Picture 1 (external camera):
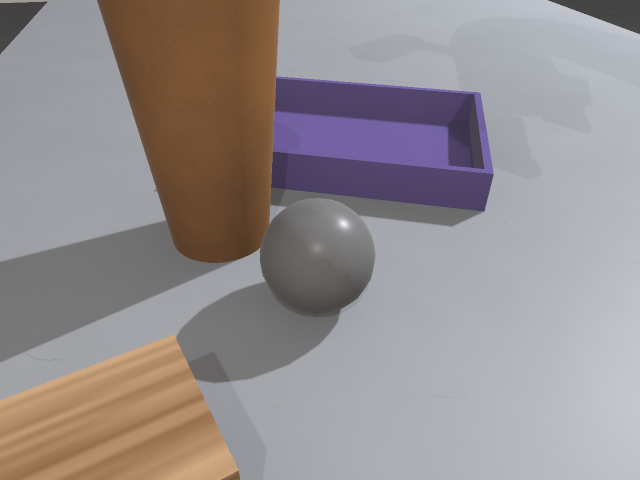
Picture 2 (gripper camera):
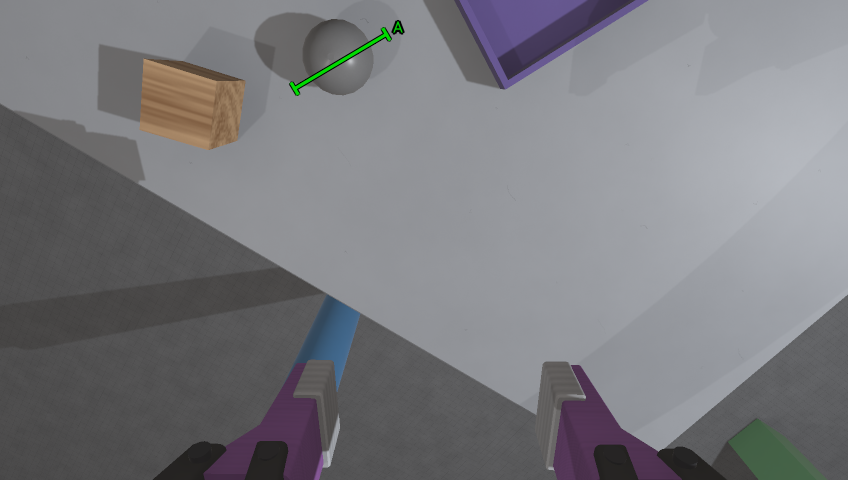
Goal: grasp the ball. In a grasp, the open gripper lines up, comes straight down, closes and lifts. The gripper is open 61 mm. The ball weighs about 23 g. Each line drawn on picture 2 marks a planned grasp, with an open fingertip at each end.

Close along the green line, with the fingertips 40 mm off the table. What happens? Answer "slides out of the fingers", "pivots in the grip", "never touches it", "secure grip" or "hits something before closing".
slides out of the fingers
